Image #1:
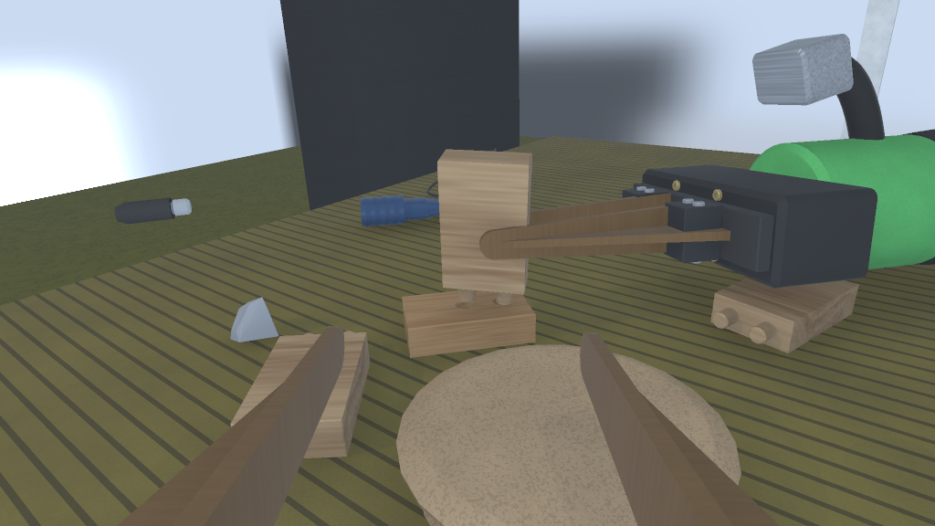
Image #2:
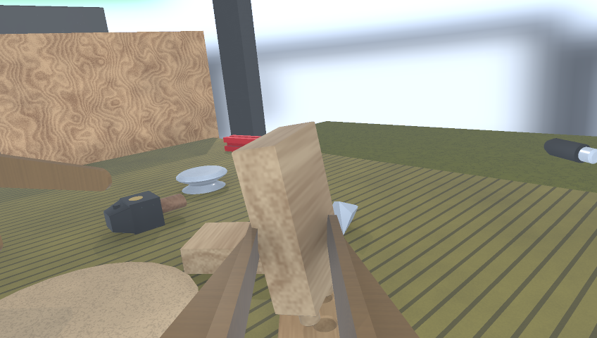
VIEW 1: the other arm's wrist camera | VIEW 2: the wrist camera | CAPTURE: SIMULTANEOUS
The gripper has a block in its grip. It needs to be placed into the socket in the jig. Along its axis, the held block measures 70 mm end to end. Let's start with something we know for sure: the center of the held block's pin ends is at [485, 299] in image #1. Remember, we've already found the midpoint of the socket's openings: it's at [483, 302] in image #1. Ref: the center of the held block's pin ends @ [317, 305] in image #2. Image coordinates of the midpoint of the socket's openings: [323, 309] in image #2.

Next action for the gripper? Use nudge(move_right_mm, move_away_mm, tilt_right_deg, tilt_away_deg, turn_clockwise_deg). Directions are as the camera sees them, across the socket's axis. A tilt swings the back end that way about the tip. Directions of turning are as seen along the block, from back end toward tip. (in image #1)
nudge(-1.0, 1.9, -1, 7, -21)
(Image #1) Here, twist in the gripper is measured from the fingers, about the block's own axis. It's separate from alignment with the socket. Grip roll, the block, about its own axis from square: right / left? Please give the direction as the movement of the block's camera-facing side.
Left
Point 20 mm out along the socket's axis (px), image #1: [482, 263]
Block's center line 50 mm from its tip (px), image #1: [485, 201]
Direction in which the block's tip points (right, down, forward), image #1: [0.02, 0.87, 0.49]
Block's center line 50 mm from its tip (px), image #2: [289, 188]
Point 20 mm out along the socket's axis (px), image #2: [319, 264]
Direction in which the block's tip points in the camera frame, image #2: [0.22, 0.94, 0.24]
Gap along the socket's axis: 2.2 mm
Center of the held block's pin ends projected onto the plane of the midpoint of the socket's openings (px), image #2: [318, 310]
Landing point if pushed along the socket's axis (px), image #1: [485, 304]
